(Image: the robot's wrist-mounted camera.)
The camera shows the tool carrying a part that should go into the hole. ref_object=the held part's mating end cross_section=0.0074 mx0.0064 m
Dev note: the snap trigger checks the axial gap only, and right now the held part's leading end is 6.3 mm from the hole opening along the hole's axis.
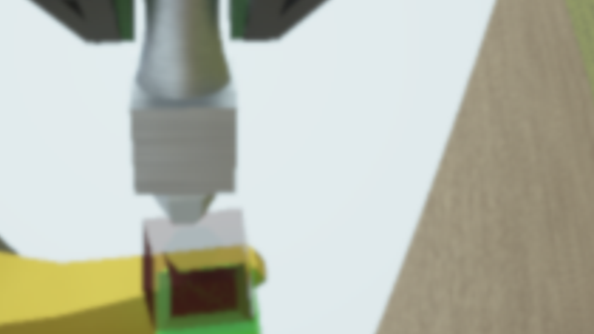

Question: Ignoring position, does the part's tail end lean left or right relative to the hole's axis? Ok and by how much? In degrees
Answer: right, 8 degrees
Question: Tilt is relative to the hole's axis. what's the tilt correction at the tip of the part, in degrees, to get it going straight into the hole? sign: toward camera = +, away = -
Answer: -2°
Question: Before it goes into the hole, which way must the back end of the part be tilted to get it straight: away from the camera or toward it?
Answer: The back end must be tilted 2° toward the camera.
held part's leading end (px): [185, 212]
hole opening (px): [193, 247]
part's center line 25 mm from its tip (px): [182, 36]
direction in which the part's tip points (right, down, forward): [0.02, 0.83, 0.56]
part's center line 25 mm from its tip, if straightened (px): [148, 46]
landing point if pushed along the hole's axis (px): [193, 247]
